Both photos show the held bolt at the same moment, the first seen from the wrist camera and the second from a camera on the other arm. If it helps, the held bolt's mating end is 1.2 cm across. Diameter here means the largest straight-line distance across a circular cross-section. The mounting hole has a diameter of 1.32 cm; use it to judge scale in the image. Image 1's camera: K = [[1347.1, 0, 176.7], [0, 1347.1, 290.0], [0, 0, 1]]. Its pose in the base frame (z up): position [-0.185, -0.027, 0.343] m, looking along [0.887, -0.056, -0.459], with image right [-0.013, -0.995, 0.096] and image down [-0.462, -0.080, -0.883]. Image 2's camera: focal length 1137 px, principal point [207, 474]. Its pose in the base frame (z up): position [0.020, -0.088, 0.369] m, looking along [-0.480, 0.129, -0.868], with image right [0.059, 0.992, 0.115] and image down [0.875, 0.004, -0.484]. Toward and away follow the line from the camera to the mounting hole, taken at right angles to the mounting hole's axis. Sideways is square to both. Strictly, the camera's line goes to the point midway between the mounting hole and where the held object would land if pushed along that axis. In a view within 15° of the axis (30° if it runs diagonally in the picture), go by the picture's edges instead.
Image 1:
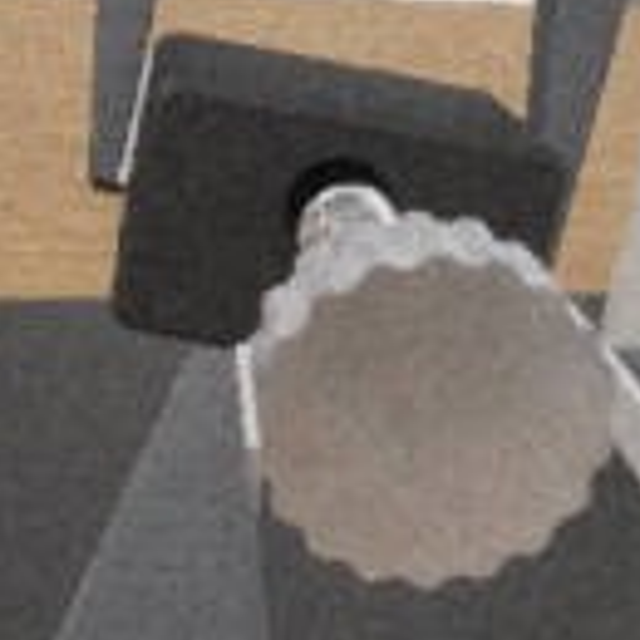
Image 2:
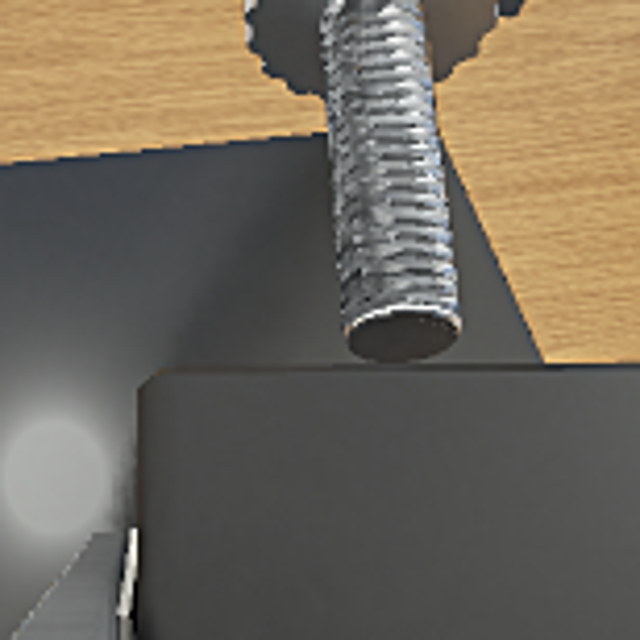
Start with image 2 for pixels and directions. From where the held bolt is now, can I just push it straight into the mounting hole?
Yes. It's lined up and straight, so slide it straight in.
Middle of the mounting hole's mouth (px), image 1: [338, 210]
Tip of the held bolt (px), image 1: [348, 234]
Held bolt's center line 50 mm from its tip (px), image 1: [429, 418]
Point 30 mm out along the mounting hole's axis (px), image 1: [373, 294]
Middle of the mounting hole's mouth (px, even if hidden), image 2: [413, 412]
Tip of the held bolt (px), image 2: [403, 339]
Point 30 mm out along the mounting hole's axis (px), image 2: [389, 156]
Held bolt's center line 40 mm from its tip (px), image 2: [372, 23]
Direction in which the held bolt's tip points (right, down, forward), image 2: [0.03, 0.93, -0.36]
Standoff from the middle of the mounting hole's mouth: 8.2 mm
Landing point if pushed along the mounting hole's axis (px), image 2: [409, 414]
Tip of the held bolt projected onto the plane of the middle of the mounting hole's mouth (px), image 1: [340, 213]
